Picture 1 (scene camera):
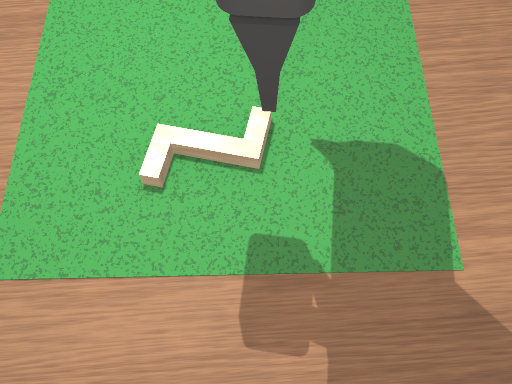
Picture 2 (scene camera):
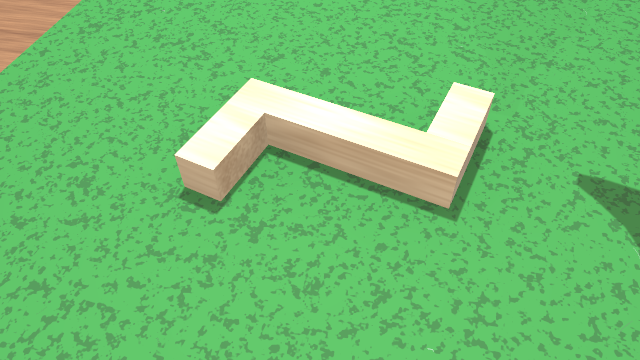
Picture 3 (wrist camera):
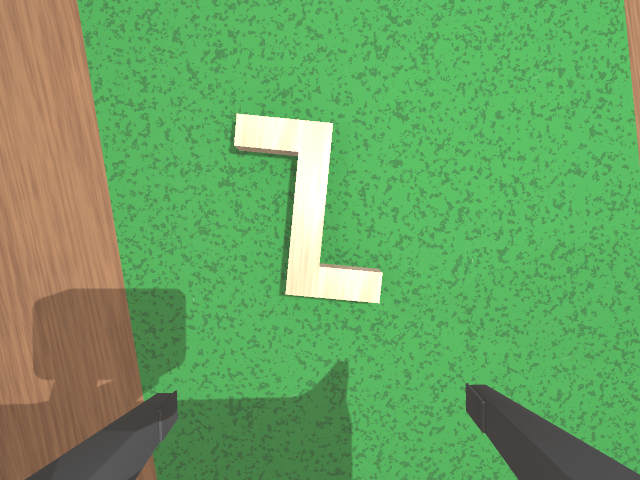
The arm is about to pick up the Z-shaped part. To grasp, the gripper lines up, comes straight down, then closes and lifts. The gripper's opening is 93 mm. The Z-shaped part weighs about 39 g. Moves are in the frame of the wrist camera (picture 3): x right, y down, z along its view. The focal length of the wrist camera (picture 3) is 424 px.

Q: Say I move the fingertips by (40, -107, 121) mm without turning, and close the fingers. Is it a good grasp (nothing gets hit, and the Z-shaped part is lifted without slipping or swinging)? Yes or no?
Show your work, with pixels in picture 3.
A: Open fingertips: (310, 151) and (463, 148)
Their height above the table: 13 mm
Way in: a finger hits the Z-shaped part at (309, 157).
Answer: No
